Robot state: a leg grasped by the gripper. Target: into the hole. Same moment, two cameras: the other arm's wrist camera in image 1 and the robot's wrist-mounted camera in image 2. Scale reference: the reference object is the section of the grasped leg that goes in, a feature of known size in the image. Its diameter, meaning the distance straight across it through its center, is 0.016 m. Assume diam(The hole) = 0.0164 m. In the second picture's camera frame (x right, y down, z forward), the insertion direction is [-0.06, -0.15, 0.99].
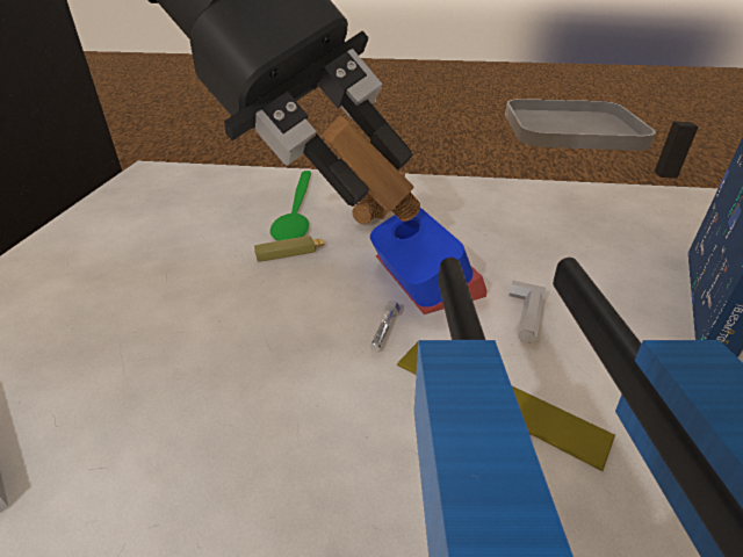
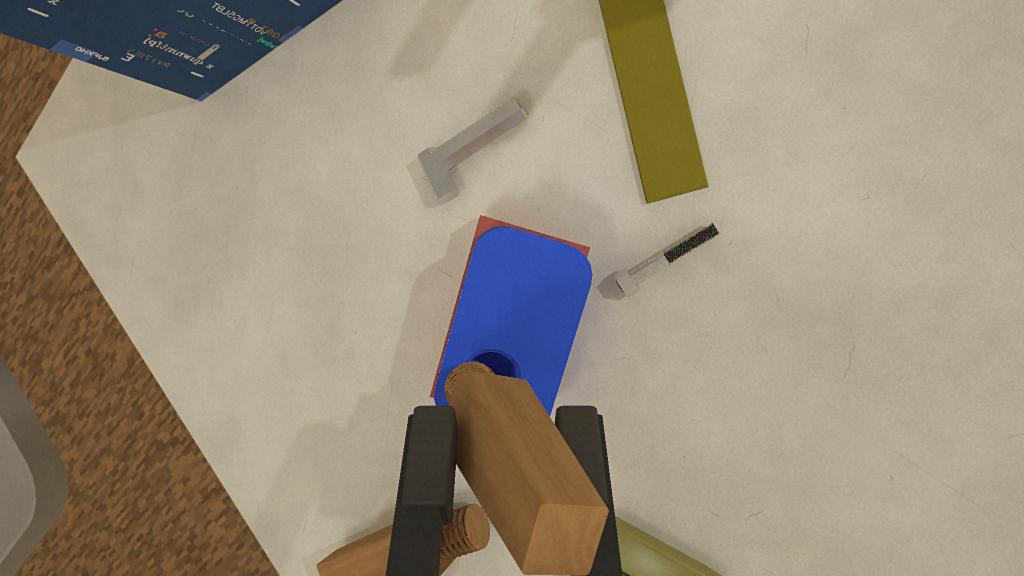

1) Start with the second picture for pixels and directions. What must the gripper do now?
Swing the leg's back end 14 degrees left and 3 degrees to the near side, pivoting on its tip. Move the leg 6.4 mm right and 0.8 mm to the far side. Then guide it straight in.

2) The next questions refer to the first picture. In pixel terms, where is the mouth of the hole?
(406, 227)

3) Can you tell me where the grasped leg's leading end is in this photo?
(409, 210)

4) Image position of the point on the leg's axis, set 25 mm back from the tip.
(386, 185)

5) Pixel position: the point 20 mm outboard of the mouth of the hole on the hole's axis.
(394, 203)

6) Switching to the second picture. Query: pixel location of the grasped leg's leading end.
(469, 385)

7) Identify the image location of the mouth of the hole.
(490, 378)

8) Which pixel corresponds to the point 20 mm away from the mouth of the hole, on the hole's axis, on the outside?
(492, 401)

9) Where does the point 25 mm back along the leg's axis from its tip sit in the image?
(492, 422)

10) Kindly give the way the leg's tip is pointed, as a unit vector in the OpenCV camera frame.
[-0.31, -0.20, 0.93]

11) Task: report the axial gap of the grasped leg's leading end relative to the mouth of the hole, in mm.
8.7 mm

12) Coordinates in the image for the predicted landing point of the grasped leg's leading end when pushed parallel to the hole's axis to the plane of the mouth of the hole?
(470, 376)

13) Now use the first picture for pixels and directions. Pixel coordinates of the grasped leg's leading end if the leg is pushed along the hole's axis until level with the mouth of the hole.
(414, 221)
